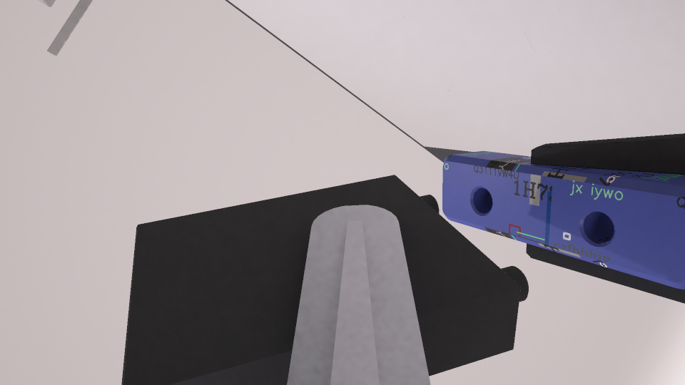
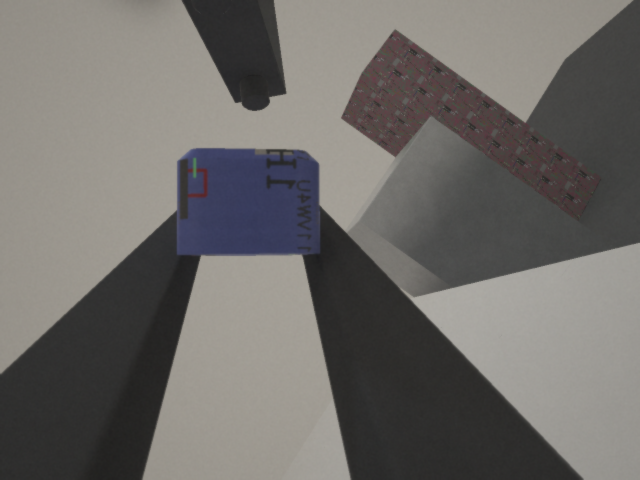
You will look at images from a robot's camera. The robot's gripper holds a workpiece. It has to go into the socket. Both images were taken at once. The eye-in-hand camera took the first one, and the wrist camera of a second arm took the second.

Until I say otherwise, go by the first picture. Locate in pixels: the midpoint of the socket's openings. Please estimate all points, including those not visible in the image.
[532, 212]
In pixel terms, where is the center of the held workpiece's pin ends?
[470, 240]
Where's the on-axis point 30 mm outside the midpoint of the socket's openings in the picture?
[447, 231]
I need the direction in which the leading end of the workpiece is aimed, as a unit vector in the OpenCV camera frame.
[0.94, -0.19, 0.27]
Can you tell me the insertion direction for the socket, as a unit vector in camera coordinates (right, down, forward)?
[0.86, -0.14, 0.50]
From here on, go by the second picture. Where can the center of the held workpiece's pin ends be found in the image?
[237, 63]
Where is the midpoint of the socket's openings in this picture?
[246, 185]
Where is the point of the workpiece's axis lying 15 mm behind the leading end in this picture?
[231, 6]
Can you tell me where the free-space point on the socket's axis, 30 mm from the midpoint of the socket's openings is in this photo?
[245, 55]
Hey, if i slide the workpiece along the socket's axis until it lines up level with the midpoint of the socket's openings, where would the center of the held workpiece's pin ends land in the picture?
[238, 182]
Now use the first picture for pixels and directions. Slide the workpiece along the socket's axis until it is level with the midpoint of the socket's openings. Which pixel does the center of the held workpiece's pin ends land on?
[544, 221]
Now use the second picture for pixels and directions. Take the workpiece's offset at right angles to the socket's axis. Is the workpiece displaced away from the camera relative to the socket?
No
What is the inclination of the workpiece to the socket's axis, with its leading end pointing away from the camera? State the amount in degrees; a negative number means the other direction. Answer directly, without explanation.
-14
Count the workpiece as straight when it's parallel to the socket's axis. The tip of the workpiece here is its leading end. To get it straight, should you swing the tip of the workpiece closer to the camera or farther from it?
farther
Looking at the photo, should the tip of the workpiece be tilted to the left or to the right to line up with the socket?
To the left.
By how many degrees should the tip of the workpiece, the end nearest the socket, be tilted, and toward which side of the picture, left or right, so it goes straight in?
5° to the left
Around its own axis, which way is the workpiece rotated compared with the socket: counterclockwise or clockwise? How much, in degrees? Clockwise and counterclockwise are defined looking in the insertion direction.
clockwise, 12°
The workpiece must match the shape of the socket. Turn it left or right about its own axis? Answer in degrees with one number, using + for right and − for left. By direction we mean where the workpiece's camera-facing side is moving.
12
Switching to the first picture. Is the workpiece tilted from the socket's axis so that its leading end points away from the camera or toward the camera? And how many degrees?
toward, 15°
